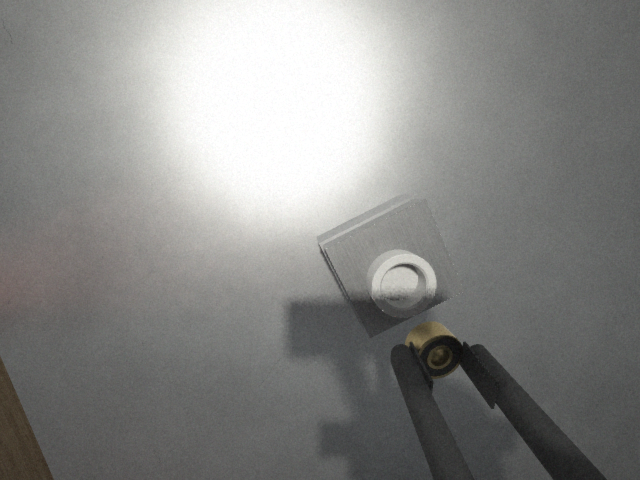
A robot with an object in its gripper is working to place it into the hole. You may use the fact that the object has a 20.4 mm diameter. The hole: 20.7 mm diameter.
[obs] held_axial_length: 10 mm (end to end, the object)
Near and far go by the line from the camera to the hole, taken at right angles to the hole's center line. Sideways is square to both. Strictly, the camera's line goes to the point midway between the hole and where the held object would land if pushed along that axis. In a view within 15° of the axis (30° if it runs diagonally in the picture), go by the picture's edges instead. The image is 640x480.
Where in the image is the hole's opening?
(404, 286)
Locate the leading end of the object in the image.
(427, 342)
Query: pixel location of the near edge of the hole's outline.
(389, 270)
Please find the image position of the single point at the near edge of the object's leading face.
(413, 328)
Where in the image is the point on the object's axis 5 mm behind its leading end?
(433, 349)
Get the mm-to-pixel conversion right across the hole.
2.3
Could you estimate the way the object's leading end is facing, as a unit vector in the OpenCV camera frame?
[-0.13, -0.26, 0.96]
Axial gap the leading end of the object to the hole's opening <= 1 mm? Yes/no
No
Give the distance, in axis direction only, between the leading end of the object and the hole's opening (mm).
8.5
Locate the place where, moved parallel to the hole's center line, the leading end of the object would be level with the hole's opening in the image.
(419, 332)
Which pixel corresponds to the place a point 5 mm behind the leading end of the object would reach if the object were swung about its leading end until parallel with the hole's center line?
(432, 348)
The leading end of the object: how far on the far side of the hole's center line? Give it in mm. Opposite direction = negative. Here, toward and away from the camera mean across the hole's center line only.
21.5
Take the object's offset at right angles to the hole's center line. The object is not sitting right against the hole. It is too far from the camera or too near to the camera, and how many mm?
Too far from the camera, by 21.5 mm.
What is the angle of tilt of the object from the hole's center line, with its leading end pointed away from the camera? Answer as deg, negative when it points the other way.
-7
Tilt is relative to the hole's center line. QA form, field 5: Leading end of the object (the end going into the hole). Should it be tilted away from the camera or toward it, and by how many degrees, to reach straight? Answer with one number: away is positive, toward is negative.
7°
